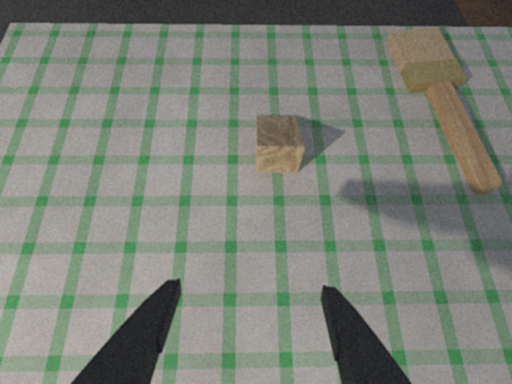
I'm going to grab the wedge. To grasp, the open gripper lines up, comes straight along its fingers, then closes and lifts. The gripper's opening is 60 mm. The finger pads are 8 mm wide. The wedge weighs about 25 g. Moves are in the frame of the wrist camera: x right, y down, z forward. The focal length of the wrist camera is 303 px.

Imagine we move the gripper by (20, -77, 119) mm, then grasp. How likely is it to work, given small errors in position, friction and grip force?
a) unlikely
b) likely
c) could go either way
b

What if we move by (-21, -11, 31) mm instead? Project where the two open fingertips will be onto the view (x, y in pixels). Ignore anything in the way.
(155, 246) and (268, 251)

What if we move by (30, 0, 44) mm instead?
(252, 261) and (356, 266)

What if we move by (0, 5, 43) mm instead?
(199, 270) and (305, 275)

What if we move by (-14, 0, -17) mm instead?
(133, 299) and (294, 306)

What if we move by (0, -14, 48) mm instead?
(200, 236) and (302, 241)

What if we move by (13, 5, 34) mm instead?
(221, 276) and (332, 280)

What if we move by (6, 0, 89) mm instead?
(220, 247) and (303, 251)

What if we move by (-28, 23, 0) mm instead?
(117, 338) and (257, 344)
